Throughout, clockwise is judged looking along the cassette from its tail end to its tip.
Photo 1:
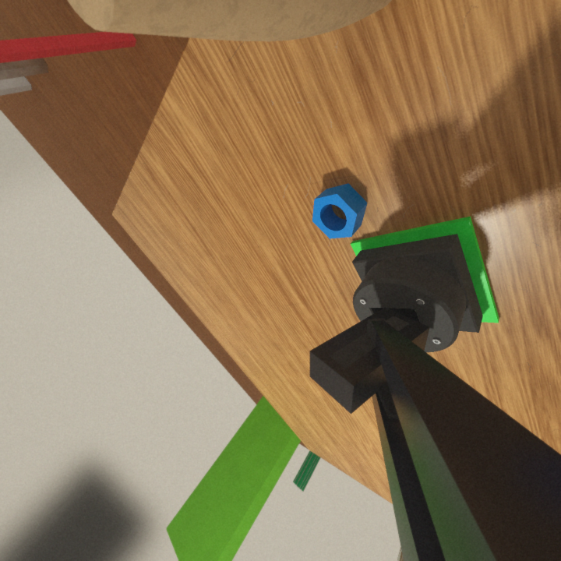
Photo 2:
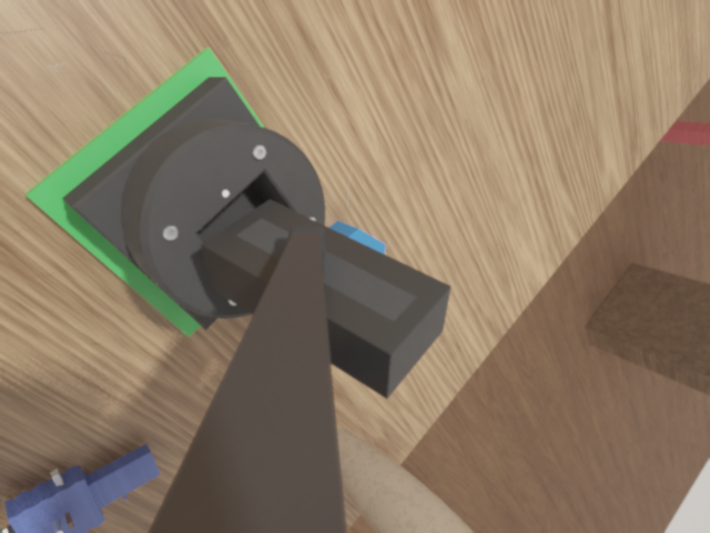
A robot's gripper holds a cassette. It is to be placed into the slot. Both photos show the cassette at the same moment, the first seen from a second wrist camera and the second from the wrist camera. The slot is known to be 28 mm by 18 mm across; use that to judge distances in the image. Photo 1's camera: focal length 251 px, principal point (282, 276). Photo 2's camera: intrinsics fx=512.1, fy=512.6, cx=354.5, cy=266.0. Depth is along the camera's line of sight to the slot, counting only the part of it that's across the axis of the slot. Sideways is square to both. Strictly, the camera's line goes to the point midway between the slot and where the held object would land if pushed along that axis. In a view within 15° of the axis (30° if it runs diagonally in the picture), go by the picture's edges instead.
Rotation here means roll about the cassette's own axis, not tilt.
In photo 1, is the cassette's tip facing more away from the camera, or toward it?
Away
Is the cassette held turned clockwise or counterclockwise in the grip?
Clockwise
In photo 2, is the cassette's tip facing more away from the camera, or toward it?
Away
